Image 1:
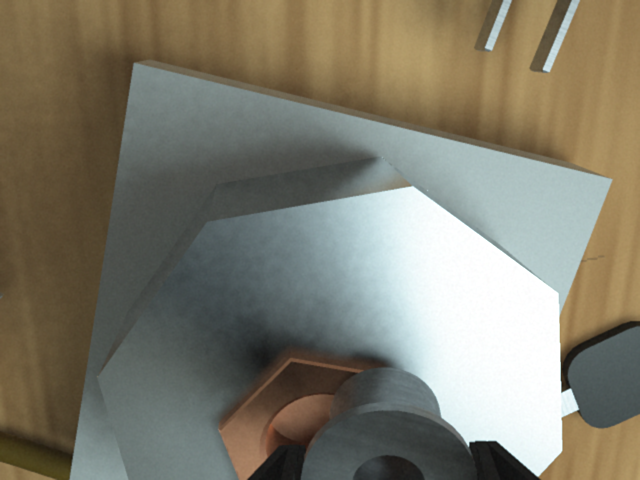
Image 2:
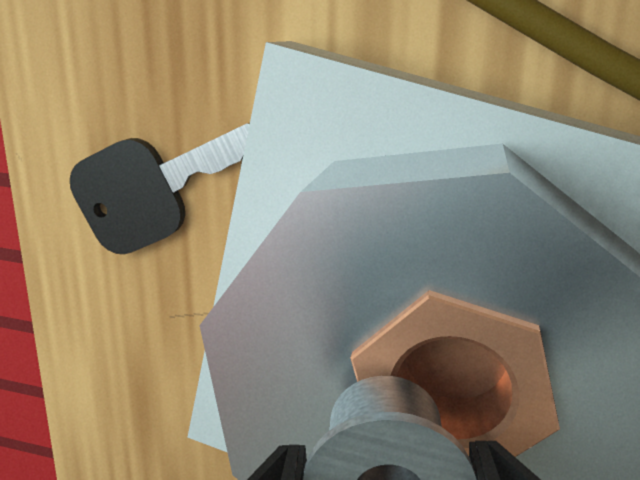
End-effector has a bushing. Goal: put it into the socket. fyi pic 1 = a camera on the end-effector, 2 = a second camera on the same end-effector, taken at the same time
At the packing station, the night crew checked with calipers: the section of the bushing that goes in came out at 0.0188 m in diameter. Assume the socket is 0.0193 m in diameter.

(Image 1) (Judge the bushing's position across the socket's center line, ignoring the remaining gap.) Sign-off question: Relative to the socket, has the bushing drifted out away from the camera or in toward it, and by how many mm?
In toward the camera, 4 mm
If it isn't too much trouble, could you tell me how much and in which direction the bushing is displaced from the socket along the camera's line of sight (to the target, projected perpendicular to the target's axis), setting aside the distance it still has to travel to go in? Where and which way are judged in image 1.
4 mm toward the camera
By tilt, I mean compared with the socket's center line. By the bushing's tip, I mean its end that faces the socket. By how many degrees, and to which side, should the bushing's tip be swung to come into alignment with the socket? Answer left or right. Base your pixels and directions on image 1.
9 degrees, left
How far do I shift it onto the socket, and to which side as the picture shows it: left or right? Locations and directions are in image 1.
12 mm to the left
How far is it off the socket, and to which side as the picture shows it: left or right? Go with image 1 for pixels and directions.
12 mm to the right
